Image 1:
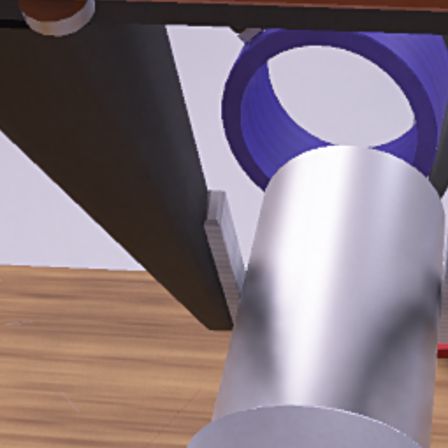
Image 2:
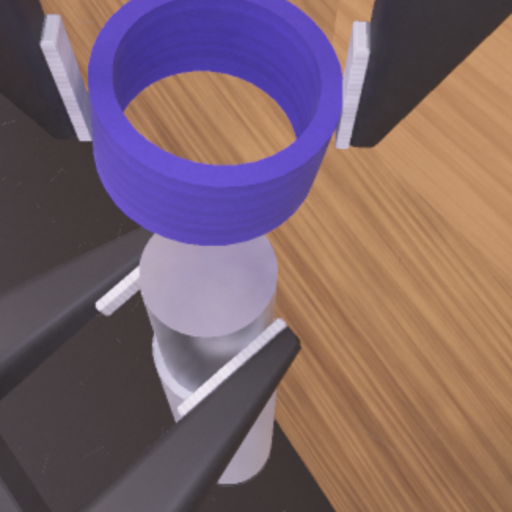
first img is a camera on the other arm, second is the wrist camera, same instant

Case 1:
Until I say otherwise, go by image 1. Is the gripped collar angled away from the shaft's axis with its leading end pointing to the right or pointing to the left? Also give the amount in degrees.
Left, 5.5°
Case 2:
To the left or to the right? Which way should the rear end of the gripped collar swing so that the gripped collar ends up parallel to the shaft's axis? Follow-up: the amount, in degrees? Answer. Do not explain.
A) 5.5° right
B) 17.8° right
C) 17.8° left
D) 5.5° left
D
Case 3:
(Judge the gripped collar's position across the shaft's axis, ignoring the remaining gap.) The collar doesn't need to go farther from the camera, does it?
No, it doesn't.
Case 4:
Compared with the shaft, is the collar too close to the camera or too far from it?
Too far
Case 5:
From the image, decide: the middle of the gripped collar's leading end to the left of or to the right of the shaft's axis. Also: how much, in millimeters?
Left, 6 mm
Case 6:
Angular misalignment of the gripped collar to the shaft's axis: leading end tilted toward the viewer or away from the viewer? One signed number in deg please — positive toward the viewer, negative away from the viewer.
5.0
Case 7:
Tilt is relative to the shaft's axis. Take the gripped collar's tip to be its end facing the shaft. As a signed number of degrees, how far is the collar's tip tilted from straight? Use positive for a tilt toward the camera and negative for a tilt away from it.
+5.0°
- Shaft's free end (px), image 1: [353, 220]
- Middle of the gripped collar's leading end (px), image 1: [327, 132]
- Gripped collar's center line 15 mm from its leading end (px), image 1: [345, 84]
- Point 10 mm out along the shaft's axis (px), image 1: [360, 172]
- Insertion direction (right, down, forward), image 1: [-0.10, 0.82, -0.56]
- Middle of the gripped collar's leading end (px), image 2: [207, 145]
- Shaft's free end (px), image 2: [208, 270]
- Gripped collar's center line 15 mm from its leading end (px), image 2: [215, 89]
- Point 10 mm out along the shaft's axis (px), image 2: [205, 247]
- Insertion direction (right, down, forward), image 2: [0.02, 0.47, 0.88]
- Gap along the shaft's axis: 27 mm
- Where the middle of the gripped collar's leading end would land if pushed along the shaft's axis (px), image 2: [214, 222]
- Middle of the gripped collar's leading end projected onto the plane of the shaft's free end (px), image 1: [305, 253]
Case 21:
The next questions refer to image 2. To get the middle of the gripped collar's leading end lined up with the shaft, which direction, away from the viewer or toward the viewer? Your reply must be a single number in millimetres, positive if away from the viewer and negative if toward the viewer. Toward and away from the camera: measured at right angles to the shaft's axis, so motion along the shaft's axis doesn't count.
-10
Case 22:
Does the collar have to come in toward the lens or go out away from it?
in
